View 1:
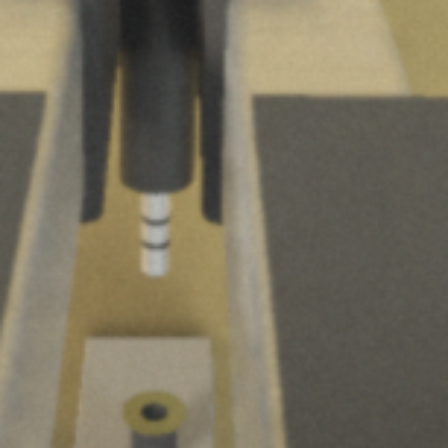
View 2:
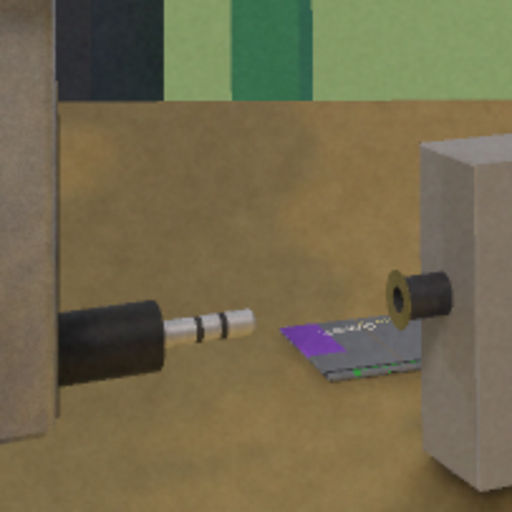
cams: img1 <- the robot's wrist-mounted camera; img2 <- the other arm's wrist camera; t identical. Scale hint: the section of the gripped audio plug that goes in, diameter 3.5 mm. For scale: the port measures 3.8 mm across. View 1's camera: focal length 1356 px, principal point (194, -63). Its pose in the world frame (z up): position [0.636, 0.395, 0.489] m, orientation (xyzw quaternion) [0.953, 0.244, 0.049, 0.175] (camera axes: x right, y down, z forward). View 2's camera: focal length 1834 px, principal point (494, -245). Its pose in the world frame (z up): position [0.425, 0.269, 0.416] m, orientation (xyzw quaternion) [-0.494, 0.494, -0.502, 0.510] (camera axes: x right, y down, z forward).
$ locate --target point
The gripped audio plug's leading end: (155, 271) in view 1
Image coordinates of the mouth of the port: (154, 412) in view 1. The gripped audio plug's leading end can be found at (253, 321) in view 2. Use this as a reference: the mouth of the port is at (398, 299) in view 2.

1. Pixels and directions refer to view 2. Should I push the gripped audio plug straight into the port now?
Yes. It's lined up and straight, so slide it straight in.
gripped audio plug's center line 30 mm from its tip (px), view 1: (158, 57)
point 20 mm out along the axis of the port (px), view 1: (155, 285)
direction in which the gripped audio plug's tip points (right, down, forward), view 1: [-0.02, 0.93, 0.36]
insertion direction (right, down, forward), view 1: [-0.02, 0.93, 0.36]
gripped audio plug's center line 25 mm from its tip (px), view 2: (74, 347)
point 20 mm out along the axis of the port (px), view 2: (267, 318)
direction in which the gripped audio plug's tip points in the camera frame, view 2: [0.89, 0.00, 0.46]
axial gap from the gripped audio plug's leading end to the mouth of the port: 22 mm
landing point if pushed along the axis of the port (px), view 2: (398, 300)
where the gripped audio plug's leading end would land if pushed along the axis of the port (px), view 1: (154, 412)
